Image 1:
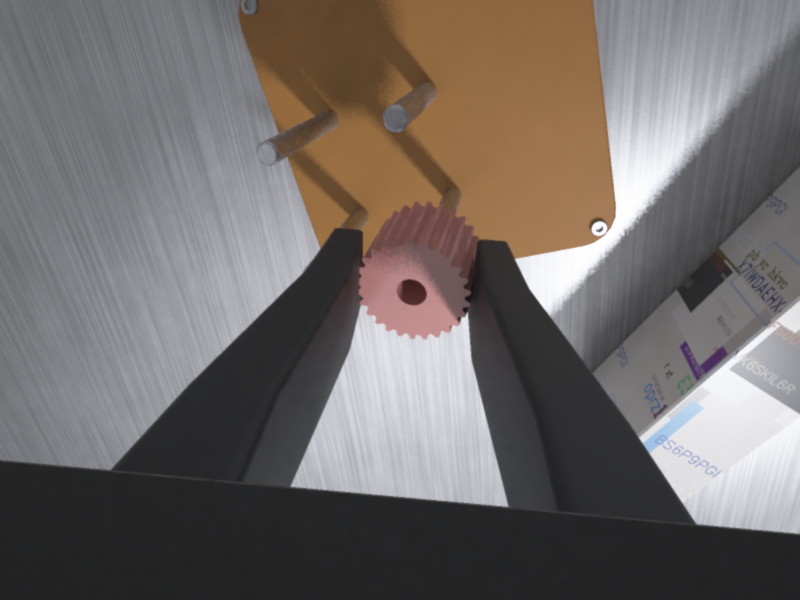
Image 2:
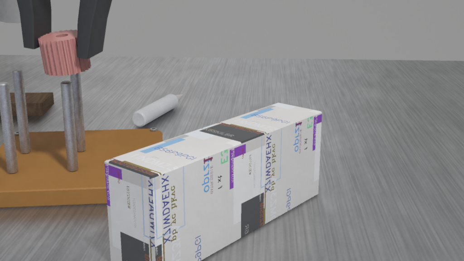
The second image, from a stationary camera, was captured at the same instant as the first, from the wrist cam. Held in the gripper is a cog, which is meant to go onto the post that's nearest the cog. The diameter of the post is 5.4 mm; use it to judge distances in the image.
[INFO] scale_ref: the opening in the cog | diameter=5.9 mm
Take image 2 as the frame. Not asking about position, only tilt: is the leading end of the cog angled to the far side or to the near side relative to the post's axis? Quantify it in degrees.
far side, 5°

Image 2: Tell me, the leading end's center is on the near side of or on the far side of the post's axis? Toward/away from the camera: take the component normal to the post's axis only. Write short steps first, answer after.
Image 2: leading end at [68, 69], post at [66, 81]
Image 1: leading end at [428, 250], post at [431, 253]
Let g be the gap along the axis, d the offset away from image 2's camera, and s the offset to the right in image 2
s ≈ 1.5 mm
In image 2 it looks 6.1 mm out along the axis: 0.98 g + 0.21 d = 6.1
In image 1 it looks -0.5 mm out along the axis: 0.4 g - 0.68 d - 0.62 s = -0.5
Solving: g = 5.6 mm, d = 2.7 mm
Answer: far side

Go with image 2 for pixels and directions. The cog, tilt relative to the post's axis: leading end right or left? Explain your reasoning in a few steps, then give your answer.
Leading end at [68, 69]
10 mm back along its center line: [64, 49]
If it were straight, that would be at [66, 49]
The difference has a component of 2.0 px left
At about 2.11 px/mm, that's 2.0 / 2.11 = 0.9 mm
Its back end leans asin(0.9 / 10) = 5° that way, so its leading end points right
Answer: right
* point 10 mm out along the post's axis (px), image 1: [425, 271]
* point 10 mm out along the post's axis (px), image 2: [64, 61]
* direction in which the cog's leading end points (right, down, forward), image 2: [0.07, 0.92, 0.39]
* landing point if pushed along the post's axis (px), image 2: [68, 80]
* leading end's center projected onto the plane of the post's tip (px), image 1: [432, 240]
